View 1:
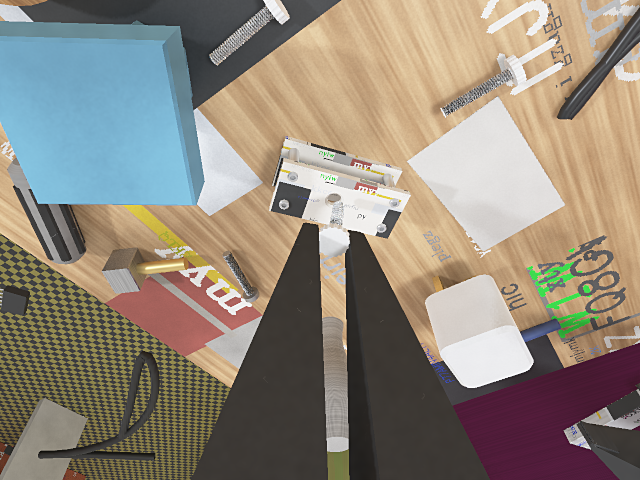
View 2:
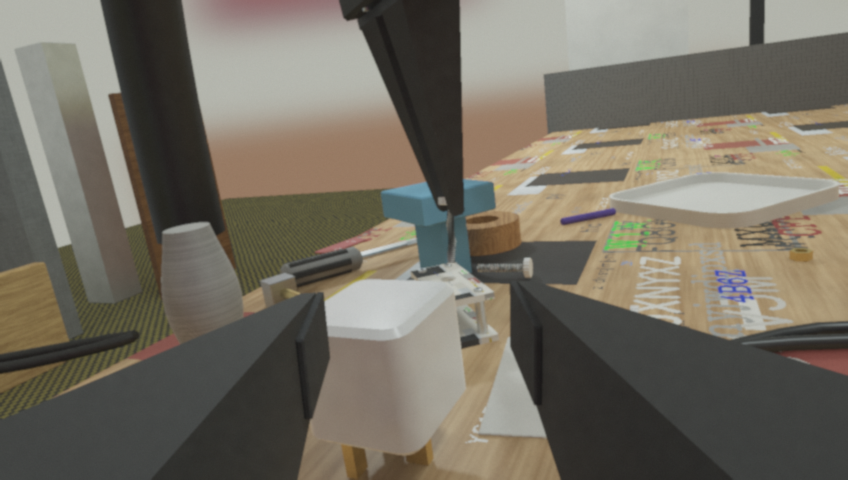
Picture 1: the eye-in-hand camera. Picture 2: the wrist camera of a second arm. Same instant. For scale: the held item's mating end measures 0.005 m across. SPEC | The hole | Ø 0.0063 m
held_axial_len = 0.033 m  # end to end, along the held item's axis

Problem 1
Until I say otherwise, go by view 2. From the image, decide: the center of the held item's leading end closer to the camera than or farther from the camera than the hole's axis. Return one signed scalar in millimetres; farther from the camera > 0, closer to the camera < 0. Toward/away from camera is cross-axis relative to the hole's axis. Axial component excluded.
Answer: 0
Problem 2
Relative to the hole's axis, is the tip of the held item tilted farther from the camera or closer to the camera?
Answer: Closer
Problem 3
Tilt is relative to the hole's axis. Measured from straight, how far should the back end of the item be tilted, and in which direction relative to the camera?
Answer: 13°, toward the camera
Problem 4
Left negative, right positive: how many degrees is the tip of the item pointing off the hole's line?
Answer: -5°
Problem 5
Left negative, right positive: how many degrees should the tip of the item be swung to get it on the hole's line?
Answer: 5°
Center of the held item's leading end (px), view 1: (339, 206)
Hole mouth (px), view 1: (334, 200)
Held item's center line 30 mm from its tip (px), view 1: (333, 238)
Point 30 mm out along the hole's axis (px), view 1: (338, 244)
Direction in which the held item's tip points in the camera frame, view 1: [0.11, -0.46, 0.88]
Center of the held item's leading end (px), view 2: (451, 263)
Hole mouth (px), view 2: (448, 279)
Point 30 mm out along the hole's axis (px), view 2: (440, 221)
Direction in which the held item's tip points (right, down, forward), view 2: [0.03, 1.00, 0.03]
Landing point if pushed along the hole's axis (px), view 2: (453, 278)
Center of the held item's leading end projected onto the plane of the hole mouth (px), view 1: (337, 195)
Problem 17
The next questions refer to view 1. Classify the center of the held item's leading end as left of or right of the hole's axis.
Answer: Right
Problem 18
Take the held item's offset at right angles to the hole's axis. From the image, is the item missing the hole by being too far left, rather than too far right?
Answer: No
